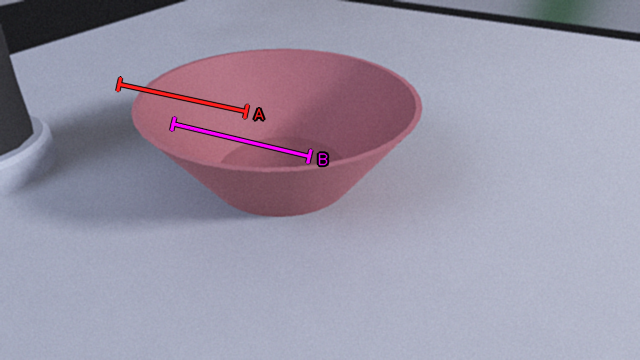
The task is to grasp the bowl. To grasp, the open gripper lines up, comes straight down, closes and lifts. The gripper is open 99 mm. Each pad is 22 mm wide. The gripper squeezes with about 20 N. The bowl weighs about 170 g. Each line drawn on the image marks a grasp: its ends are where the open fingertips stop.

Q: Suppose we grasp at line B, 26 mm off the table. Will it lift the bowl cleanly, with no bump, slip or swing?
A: No
